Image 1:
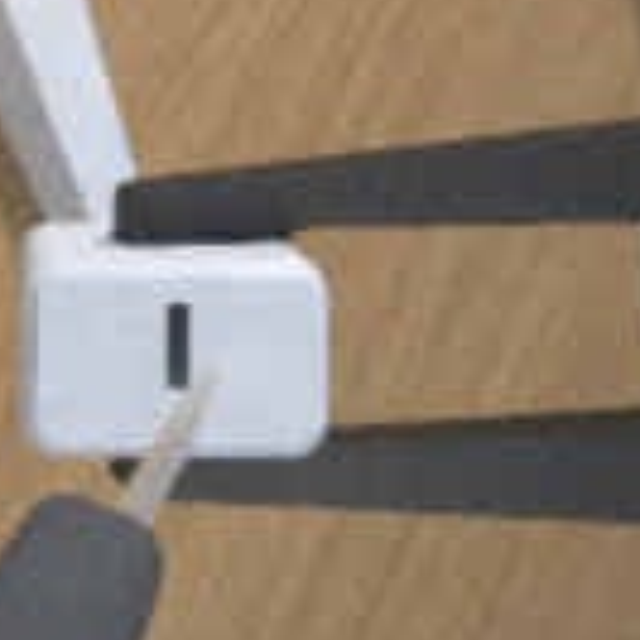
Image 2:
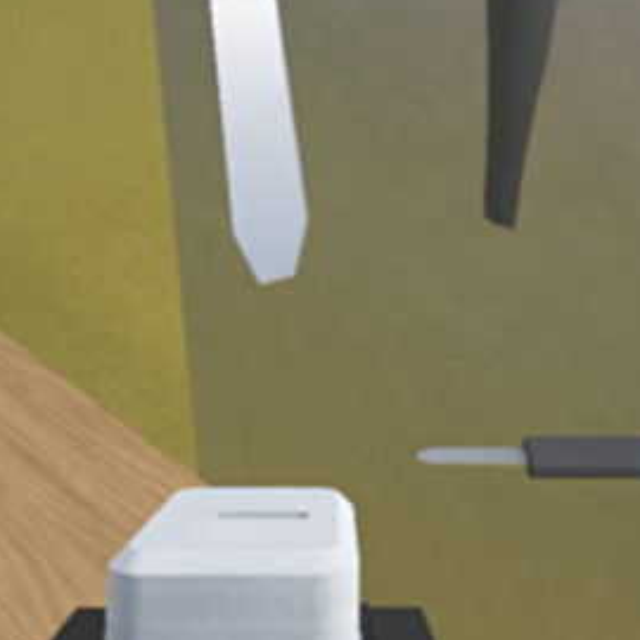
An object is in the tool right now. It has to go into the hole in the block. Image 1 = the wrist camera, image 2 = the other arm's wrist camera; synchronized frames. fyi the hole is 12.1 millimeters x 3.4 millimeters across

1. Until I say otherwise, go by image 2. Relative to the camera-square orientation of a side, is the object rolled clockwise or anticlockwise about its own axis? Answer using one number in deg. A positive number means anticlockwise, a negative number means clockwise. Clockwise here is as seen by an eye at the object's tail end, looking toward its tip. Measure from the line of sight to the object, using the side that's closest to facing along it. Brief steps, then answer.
Across its tip, its midline runs from (260, 283) to (292, 275)
Square to the camera, that would run from (259, 282) to (293, 277)
So it's rolled about 18° clockwise
Answer: -18
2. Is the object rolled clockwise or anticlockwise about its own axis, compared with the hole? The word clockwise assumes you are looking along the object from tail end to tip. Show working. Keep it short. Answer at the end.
Across its tip, its midline runs from (260, 283) to (292, 275)
Matched to the hole, that would run from (259, 282) to (293, 277)
So it's rolled about 16° clockwise
Answer: Clockwise
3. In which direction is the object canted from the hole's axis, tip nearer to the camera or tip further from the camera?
Nearer
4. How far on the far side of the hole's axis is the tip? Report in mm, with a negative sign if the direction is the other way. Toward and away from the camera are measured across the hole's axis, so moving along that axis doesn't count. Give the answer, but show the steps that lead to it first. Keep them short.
Image 2: tip at (276, 279), hole at (262, 514)
Image 1: tip at (209, 384), hole at (177, 347)
Let g be the gap along the axis, d the offset away from image 2's camera, and s the offset to the right in image 2
s ≈ 1.5 mm
In image 2 it looks 29.5 mm out along the axis: 0.98 g + 0.19 d = 29.5
In image 1 it looks 1.5 mm across the axis (right is positive): -0.92 d + 0.38 s = 1.5
Solving: g = 30.3 mm, d = -1.0 mm
Answer: -1.0
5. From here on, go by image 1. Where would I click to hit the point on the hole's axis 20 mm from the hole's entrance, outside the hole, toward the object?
(193, 378)
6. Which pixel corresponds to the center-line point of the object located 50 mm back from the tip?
(105, 562)
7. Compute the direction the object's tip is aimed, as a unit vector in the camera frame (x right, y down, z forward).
[0.31, -0.15, 0.94]
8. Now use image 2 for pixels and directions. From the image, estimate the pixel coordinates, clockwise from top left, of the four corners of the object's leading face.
(259, 282), (291, 274), (293, 276), (262, 284)
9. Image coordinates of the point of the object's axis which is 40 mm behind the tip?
(248, 42)
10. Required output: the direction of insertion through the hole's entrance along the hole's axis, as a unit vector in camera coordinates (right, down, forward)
[0.00, 0.98, -0.20]
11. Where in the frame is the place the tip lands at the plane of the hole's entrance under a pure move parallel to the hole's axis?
(274, 516)
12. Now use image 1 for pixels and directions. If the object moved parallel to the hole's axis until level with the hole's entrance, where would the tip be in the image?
(184, 336)
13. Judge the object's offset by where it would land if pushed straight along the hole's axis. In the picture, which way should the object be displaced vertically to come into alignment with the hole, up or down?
Down
